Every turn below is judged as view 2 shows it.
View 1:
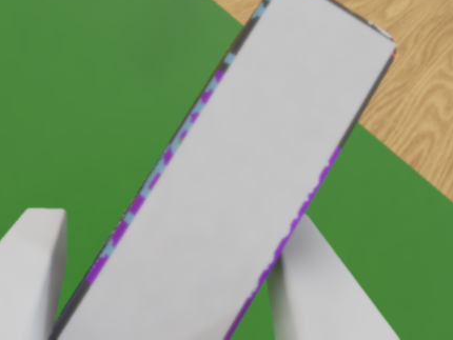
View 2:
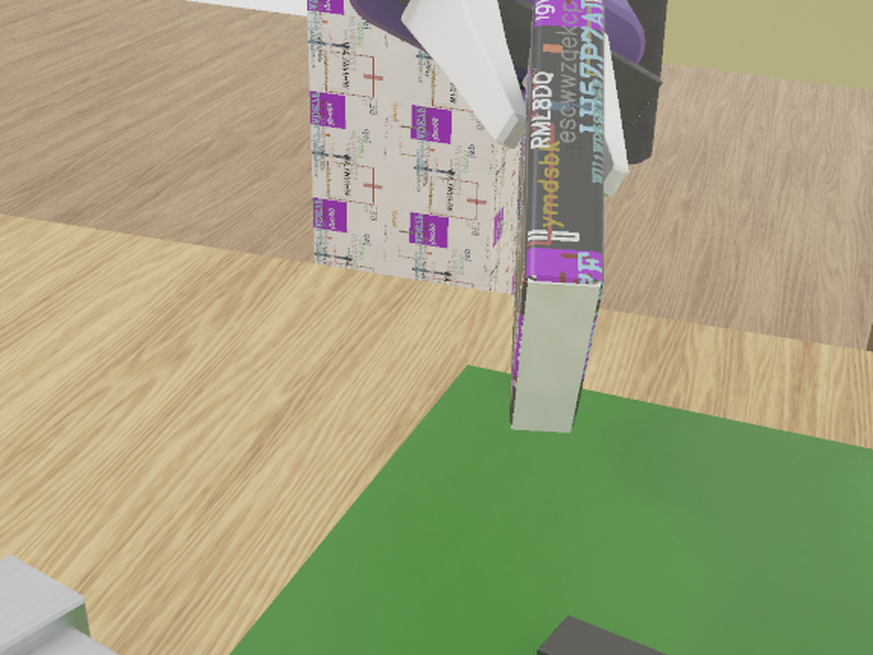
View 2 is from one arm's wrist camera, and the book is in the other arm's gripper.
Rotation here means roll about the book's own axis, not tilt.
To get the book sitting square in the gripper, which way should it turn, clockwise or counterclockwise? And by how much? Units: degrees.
Clockwise, 31°

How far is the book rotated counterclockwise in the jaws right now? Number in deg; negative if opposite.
31
